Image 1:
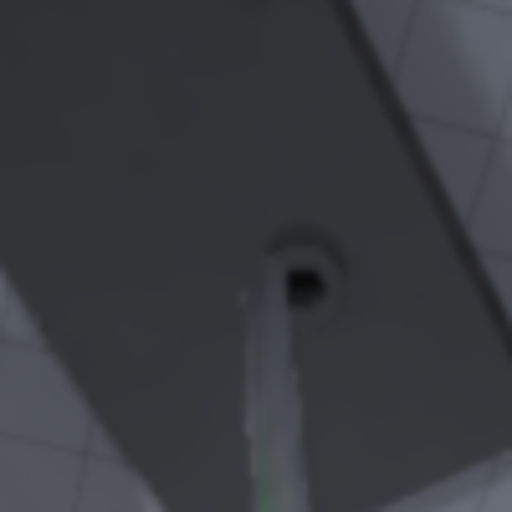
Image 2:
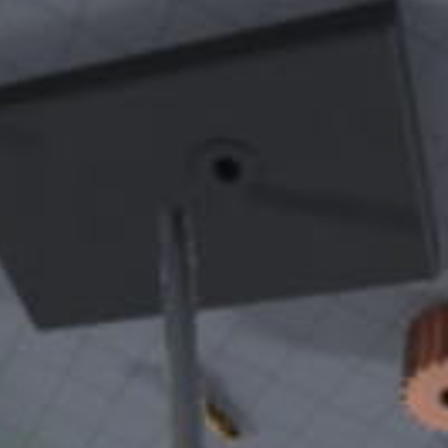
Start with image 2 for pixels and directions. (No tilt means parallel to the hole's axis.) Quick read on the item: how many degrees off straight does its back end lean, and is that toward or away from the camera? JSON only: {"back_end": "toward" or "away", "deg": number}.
{"back_end": "toward", "deg": 6}
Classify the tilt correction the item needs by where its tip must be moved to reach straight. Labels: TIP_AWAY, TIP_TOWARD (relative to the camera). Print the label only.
TIP_TOWARD
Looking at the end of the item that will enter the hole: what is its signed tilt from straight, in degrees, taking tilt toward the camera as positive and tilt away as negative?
-6°
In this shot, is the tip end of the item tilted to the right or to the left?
It's tilted to the left.
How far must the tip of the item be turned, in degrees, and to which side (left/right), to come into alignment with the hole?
12 degrees, right
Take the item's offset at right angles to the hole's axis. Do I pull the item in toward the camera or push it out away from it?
Pull it in toward the camera, 4.1 mm.
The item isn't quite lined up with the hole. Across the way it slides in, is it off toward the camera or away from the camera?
away
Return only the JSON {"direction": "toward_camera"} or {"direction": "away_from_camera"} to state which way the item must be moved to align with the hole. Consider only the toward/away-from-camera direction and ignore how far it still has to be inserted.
{"direction": "toward_camera"}
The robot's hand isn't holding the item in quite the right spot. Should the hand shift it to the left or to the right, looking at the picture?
It should shift it to the right.
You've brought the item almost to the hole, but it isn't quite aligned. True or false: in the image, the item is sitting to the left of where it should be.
True
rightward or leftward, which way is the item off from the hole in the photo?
leftward
